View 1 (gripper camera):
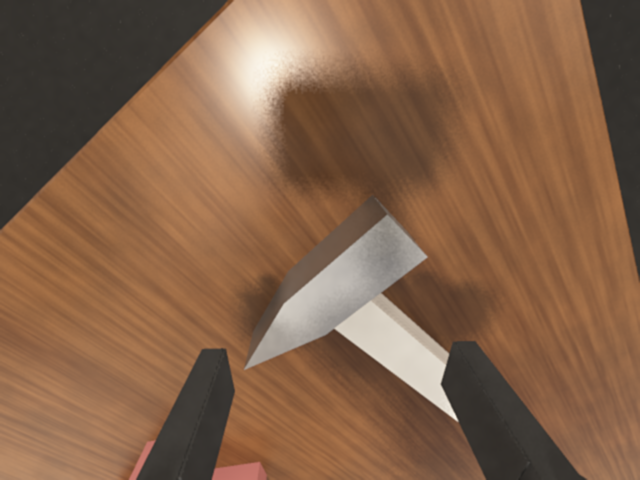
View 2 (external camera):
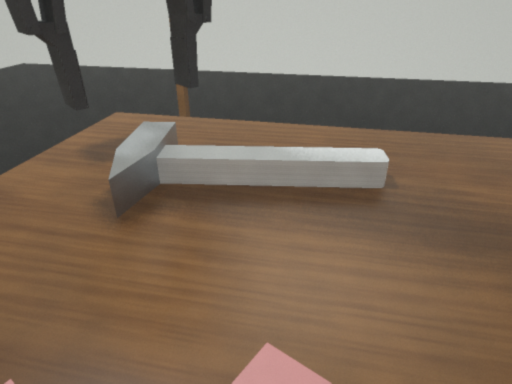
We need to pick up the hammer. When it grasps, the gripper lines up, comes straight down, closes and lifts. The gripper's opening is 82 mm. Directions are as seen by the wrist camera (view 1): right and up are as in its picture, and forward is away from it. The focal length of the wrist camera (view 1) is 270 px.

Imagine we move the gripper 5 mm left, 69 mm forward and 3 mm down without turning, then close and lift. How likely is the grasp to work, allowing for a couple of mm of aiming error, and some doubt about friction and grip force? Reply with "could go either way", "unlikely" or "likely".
unlikely
